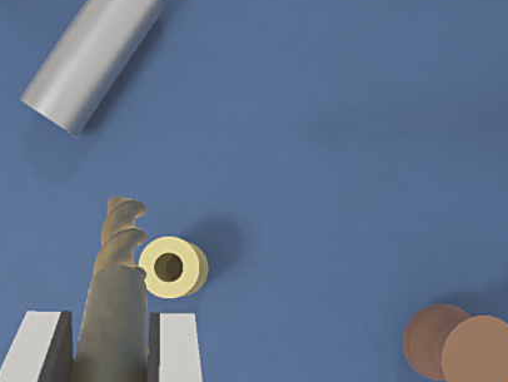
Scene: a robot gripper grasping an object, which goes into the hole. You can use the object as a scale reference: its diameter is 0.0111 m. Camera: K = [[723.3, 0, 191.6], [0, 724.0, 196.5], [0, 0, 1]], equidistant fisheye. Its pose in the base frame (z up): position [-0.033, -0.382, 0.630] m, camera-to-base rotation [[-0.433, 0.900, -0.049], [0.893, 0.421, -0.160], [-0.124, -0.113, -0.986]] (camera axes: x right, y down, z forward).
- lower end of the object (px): (126, 206)
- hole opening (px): (168, 267)
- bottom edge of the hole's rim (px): (168, 282)
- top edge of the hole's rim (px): (168, 252)
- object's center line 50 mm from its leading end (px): (121, 261)
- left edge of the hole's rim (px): (153, 267)
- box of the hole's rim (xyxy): [153, 252, 183, 282]
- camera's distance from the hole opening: 28.2 cm
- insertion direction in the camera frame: [0.12, 0.11, 0.99]
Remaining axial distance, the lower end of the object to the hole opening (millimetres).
Unclear from nearly end-on: probably 59 to 88 mm. A look from the side would settle it.
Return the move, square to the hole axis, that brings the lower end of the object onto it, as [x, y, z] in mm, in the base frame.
[14.4, 6.1, 0.0]
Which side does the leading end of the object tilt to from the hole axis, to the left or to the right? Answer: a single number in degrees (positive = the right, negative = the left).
-10
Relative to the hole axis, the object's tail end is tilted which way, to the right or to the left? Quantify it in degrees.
right, 10°
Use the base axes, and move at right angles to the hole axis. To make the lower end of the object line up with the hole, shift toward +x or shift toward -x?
+x
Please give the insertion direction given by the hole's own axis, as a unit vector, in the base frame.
[0.00, 0.00, -1.00]
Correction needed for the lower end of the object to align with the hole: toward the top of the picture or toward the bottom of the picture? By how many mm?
down, 16 mm
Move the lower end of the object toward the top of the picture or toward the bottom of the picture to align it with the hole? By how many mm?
down, 16 mm
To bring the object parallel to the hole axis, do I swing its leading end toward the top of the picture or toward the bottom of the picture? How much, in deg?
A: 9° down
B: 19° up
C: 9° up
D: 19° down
D
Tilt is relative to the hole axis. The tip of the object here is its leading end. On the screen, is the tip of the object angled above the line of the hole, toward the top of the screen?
Yes
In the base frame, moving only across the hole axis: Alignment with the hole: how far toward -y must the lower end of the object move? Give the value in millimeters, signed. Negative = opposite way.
-6
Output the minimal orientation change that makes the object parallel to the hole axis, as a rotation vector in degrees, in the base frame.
[18, -13, 0]
